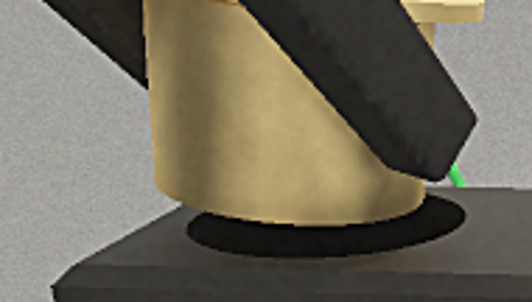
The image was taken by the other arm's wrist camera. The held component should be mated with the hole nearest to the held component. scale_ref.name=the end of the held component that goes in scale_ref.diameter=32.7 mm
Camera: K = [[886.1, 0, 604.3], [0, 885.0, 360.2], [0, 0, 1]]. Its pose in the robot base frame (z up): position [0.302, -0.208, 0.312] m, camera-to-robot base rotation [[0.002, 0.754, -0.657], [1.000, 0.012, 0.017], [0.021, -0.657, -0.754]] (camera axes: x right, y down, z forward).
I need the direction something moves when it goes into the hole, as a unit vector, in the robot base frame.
[0.42, 0.00, -0.91]
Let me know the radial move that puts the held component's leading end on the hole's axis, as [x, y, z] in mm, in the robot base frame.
[2.1, 4.9, 0.9]
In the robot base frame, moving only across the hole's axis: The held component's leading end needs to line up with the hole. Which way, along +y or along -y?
+y
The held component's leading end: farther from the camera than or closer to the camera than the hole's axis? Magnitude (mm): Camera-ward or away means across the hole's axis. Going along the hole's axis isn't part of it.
Farther, 3.7 mm
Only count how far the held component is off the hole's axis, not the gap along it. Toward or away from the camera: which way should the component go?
Toward the camera
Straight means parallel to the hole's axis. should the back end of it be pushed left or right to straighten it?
left
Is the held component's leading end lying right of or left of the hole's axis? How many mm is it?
Left, 4.0 mm
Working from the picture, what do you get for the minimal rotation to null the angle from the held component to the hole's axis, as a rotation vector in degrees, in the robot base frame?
[7, -1, 3]
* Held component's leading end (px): (295, 185)
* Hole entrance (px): (331, 218)
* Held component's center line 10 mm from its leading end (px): (295, 106)
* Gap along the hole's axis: 3.7 mm
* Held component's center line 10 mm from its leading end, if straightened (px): (285, 105)
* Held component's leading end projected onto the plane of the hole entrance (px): (298, 212)
